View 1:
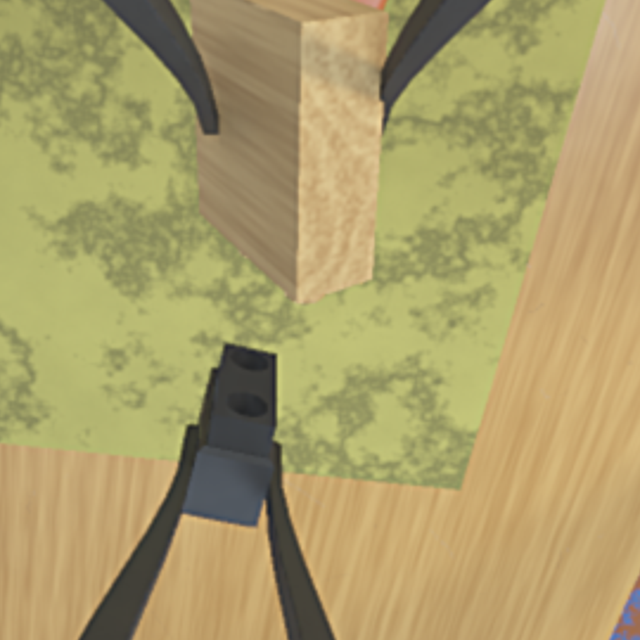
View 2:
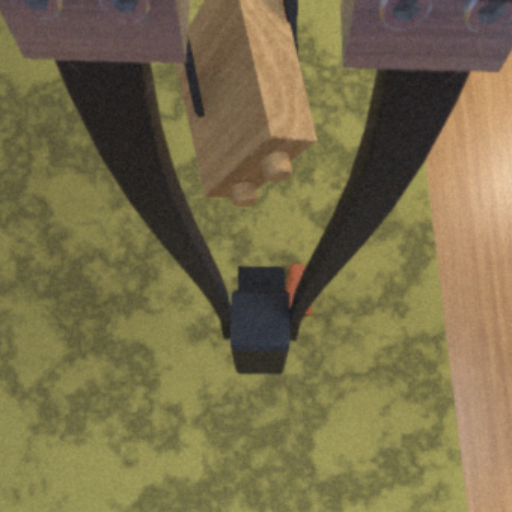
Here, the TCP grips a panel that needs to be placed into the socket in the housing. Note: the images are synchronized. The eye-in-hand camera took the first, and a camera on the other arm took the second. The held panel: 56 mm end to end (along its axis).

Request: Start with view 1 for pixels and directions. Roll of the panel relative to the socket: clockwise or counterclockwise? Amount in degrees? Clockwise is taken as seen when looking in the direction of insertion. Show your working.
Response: Across its tip, its midline runs from (263, 277) to (296, 266)
Matched to the socket, that would run from (260, 271) to (299, 271)
So it's rolled about 32° counterclockwise
Answer: 32 degrees counterclockwise
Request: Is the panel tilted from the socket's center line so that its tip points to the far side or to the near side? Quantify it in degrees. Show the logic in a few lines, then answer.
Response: If it were straight, the panel would be seen about 69° from end-on
It's seen about 58° from end-on
Its tail end leans 69 - 58 = 11° to the near side, so its tip points to the far side
Answer: 11 degrees to the far side
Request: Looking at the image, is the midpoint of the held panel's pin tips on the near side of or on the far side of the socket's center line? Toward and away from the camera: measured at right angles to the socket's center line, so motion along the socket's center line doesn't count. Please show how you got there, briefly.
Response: View 1: tip at (279, 271), socket at (248, 381)
View 2: tip at (261, 190), socket at (260, 287)
Let g be the gap along the axis, d the offset away from view 1's camera, and s the offset to the right in view 1
s ≈ 0.4 mm
In view 1 it looks 22.3 mm out along the axis: 0.88 g + 0.48 d = 22.3
In view 2 it looks 29.2 mm out along the axis: 0.94 g - 0.35 d + 0.03 s = 29.2
Solving: g = 28.7 mm, d = -6.2 mm
Answer: near side
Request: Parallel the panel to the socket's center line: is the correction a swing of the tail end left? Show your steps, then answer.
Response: Tip at (279, 271)
50 mm back along its center line: (280, 27)
If it were straight, that would be at (345, 28)
The difference has a component of 60.6 px left
At about 5.54 px/mm, that's 60.6 / 5.54 = 10.9 mm
Its tail end leans asin(10.9 / 50) = 13° that way, so its tip points right
Answer: no
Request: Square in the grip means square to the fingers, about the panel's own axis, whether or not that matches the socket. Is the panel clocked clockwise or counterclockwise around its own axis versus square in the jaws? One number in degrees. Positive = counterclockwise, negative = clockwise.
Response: +32
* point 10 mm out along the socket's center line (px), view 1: (259, 340)
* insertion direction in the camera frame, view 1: [-0.25, 0.93, 0.26]
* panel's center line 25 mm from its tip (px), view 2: (243, 112)
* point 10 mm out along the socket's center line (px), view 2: (261, 256)
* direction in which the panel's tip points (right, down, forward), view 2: [0.22, 0.97, -0.03]
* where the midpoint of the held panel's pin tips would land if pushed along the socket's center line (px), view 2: (260, 279)
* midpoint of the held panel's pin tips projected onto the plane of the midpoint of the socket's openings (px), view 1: (246, 395)
